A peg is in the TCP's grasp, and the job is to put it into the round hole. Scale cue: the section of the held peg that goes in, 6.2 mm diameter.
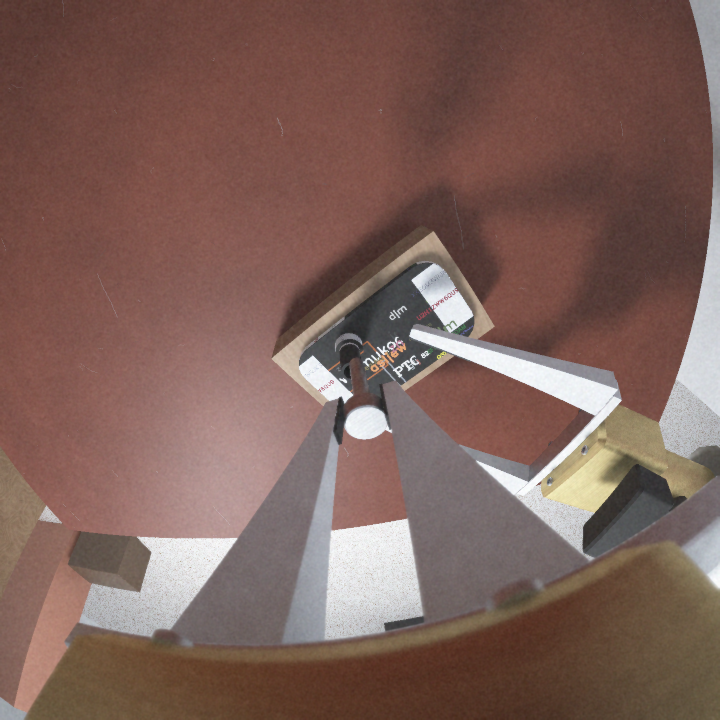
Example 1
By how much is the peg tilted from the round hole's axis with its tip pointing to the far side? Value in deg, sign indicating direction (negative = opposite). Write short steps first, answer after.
If it were straight, the peg would be seen about 30° from end-on
It's seen about 30° from end-on
Its rear end leans 30 - 30 = 0°
So: 0
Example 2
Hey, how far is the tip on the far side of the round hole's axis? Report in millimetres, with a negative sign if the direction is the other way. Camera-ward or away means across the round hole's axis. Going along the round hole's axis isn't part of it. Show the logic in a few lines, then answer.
Tip at (356, 363), round hole at (352, 371)
Gap along the axis ≈ 4.7 mm
Pushed straight in, it lands at (355, 358)
Its miss has a component of 12.7 px to the near side
Scale that way ≈ 1.96 px/mm
Offset = 12.7 / 1.96 = 6.5 mm
So: -6.5
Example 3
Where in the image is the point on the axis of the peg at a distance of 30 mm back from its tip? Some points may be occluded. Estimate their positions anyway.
(363, 406)
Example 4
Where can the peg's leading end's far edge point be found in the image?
(357, 370)
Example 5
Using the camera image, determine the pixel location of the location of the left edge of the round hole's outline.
(343, 373)
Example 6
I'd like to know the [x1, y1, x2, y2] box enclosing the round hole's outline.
[343, 364, 360, 378]
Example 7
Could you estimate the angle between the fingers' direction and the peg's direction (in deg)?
17°
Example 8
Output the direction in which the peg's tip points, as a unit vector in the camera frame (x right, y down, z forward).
[-0.10, -0.48, 0.87]
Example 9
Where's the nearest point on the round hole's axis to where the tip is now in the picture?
(352, 377)
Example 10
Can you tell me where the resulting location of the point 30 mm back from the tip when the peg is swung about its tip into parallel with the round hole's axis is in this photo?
(363, 406)
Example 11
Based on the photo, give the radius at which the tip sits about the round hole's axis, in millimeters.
6.9 mm
